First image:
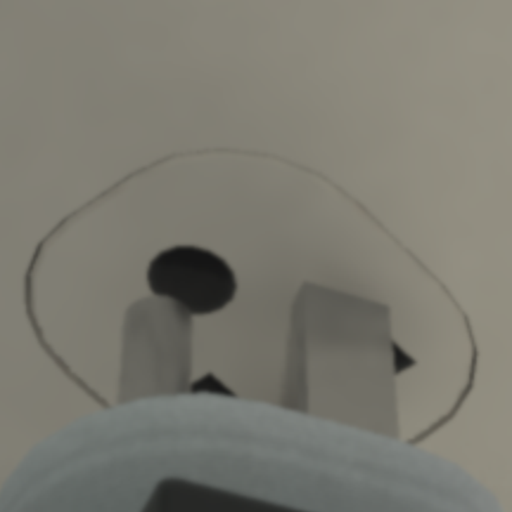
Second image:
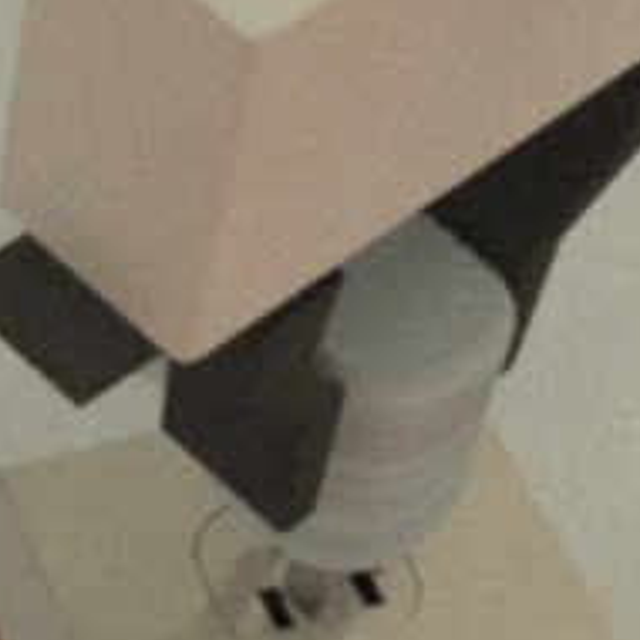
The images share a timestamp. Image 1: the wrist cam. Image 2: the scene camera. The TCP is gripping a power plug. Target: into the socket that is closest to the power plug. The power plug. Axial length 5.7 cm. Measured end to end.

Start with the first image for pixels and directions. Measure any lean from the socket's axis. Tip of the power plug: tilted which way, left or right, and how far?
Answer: 8.6° to the left

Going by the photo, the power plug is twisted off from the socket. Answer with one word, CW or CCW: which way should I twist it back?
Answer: CW

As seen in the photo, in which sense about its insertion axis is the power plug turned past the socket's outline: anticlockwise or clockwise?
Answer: anticlockwise

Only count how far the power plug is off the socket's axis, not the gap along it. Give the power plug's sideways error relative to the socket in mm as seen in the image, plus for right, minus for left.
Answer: -0.7 mm

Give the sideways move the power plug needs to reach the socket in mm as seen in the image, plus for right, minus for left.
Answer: +0.7 mm

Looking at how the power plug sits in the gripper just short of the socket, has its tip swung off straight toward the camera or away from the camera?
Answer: Its tip has swung 1.8° toward the camera.

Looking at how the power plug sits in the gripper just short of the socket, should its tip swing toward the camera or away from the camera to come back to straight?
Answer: Its tip should swing 1.8° away from the camera.

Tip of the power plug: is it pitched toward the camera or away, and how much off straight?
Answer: Toward, 1.8°
